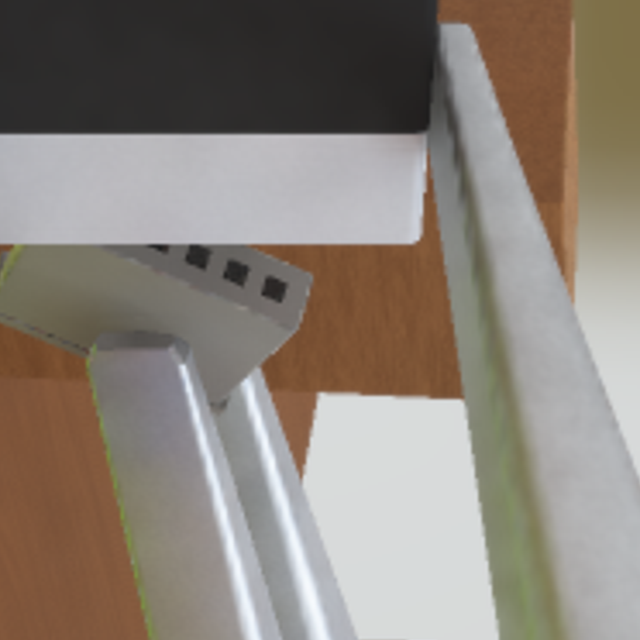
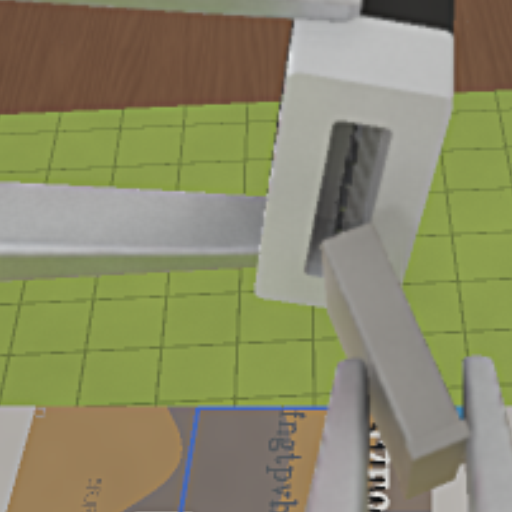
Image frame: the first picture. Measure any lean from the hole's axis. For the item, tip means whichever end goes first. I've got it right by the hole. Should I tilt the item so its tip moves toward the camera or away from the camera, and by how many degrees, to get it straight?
Tip away from the camera, 30°
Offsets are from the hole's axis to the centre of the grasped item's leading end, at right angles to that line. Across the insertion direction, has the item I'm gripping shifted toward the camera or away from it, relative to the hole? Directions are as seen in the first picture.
It has shifted away from the camera.
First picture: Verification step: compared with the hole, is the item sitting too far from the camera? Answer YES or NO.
YES
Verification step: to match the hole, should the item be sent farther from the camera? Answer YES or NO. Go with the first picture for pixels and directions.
NO
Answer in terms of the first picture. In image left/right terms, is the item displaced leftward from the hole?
Yes
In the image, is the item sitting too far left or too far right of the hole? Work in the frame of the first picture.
Left
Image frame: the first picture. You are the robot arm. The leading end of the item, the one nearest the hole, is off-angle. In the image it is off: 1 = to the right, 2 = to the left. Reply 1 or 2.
1
